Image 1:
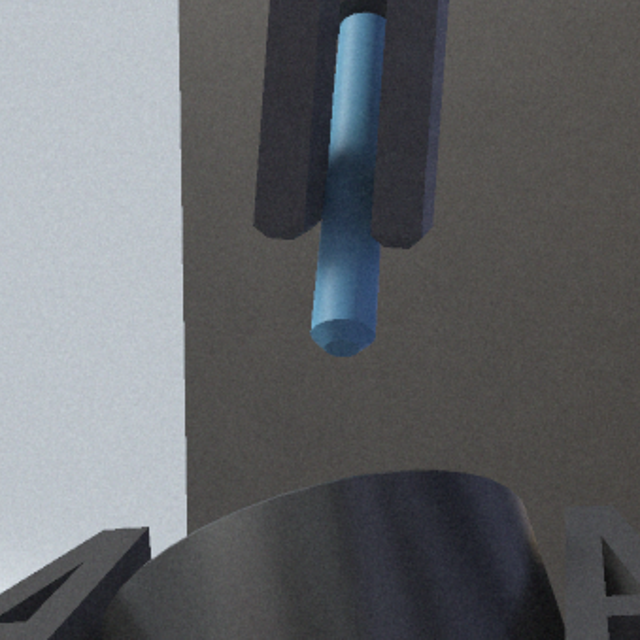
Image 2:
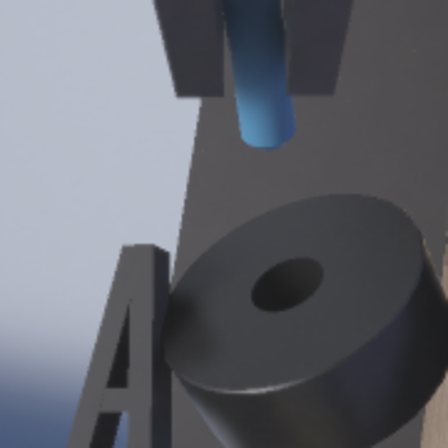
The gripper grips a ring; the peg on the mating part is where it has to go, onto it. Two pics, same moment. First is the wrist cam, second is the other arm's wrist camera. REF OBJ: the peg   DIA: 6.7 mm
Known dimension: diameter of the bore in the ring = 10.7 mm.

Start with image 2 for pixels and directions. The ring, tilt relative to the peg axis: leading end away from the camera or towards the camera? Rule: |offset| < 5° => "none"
none

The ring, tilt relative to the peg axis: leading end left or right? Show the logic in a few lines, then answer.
Leading end at (287, 284)
10 mm back along its center line: (312, 333)
If it were straight, that would be at (293, 336)
The difference has a component of 19.8 px right
At about 7.03 px/mm, that's 19.8 / 7.03 = 2.8 mm
Its rear end leans asin(2.8 / 10) = 16° that way, so its leading end points left
Answer: Left

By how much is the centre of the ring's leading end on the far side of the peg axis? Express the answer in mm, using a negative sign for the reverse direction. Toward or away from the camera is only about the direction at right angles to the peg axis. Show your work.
Image 2: leading end at (287, 284), peg at (270, 142)
Image 1: leading end at (323, 579), peg at (342, 348)
Let g be the gap along the axis, d the offset away from image 2's camera, and s the offset to the right in image 2
s ≈ -0.1 mm
In image 2 it looks 19.6 mm out along the axis: 0.84 g - 0.54 d = 19.6
In image 1 it looks 20.6 mm out along the axis: 0.88 g + 0.48 d - 0.04 s = 20.6
Solving: g = 23.4 mm, d = 0.1 mm
Answer: 0.1

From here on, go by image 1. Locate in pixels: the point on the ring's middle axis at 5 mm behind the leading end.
(335, 633)

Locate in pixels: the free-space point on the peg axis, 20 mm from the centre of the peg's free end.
(327, 542)

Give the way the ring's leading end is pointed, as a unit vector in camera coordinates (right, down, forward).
[-0.30, -0.70, 0.65]

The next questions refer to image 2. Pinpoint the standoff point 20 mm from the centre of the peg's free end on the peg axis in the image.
(285, 266)

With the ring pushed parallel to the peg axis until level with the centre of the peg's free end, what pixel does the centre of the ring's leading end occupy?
(269, 141)

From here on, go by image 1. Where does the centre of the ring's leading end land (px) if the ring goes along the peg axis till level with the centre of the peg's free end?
(341, 349)

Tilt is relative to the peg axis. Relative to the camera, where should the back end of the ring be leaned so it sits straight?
Away from the camera

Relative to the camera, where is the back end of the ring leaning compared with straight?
Toward the camera
